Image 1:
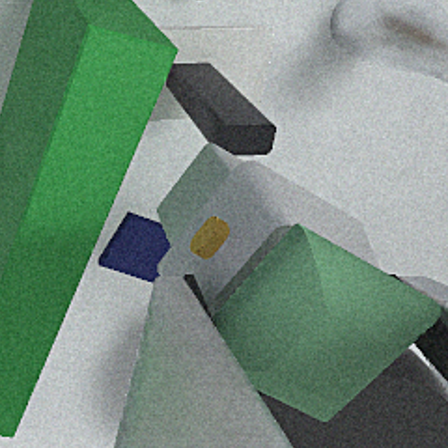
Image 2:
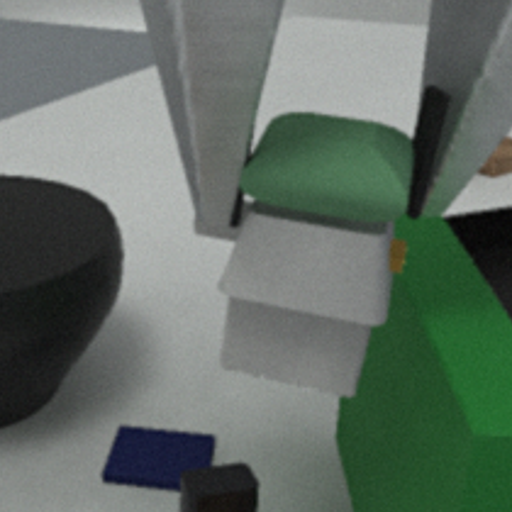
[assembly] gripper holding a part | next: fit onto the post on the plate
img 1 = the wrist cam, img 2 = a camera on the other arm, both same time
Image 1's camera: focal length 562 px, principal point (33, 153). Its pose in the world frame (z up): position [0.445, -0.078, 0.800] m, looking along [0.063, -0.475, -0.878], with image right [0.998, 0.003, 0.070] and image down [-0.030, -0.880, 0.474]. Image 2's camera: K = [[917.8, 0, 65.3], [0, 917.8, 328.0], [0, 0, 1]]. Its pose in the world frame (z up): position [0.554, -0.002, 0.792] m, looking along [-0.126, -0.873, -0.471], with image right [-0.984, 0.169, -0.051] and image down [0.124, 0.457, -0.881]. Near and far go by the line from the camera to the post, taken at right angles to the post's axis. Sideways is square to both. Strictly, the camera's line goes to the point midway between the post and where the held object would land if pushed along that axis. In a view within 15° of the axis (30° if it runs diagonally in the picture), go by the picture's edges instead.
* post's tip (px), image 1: (246, 140)
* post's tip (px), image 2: (219, 479)

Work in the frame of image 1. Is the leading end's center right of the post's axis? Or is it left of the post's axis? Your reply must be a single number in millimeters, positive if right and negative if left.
-11.5

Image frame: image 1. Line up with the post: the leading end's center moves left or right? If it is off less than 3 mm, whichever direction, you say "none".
right
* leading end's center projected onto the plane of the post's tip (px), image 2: (284, 464)

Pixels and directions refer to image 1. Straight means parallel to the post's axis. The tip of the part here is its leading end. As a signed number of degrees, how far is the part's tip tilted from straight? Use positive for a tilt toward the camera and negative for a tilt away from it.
-6°

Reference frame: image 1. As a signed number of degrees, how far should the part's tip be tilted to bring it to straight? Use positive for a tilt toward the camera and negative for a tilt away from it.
+6°

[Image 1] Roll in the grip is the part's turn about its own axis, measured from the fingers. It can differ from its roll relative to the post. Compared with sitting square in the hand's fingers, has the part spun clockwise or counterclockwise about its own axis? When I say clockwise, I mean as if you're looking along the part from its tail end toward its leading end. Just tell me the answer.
clockwise
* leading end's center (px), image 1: (227, 203)
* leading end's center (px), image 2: (292, 356)
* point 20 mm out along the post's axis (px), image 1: (283, 182)
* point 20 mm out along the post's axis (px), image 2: (222, 392)
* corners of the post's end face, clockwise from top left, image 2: (178, 471), (246, 461), (261, 487), (190, 498)
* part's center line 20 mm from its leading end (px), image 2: (311, 261)
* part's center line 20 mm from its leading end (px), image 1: (264, 258)
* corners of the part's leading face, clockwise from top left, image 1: (208, 139), (302, 194), (245, 260), (153, 211)
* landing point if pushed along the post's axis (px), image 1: (190, 147)

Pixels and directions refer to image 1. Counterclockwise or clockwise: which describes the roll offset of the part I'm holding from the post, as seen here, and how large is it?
Clockwise, 30°.

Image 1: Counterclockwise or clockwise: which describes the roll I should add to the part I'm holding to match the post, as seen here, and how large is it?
Counterclockwise, 30°.
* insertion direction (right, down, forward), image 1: [-0.07, -0.47, 0.88]
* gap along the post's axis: 24.7 mm

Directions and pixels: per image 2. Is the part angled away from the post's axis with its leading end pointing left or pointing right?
left

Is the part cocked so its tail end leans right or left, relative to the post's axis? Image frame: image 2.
right

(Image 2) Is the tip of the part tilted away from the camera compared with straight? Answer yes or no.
yes

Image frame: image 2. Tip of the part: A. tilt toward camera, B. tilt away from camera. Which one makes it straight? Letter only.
A
